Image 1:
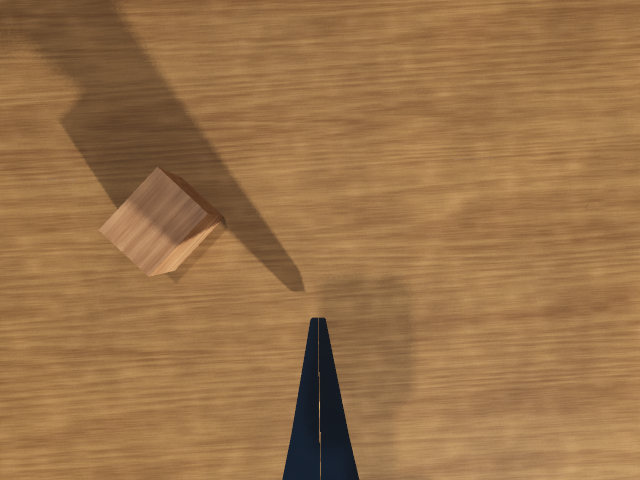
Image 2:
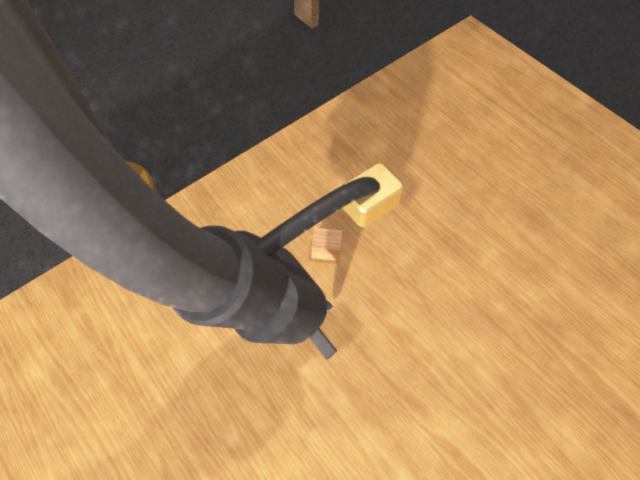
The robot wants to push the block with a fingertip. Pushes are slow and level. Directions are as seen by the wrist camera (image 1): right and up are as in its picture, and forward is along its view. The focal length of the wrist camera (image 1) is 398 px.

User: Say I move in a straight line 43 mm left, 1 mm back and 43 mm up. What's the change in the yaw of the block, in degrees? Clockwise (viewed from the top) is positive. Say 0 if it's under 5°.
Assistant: -16
